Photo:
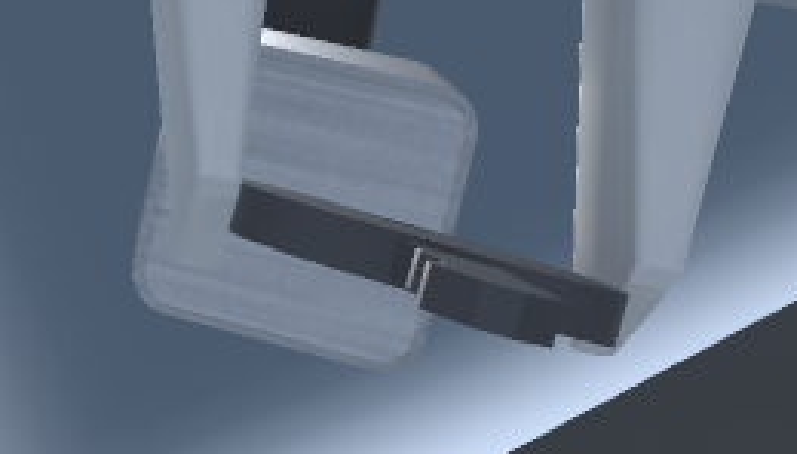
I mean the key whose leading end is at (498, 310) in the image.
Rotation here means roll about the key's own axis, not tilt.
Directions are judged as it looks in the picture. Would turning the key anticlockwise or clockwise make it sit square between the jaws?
Anticlockwise

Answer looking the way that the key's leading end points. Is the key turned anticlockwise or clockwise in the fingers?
Anticlockwise
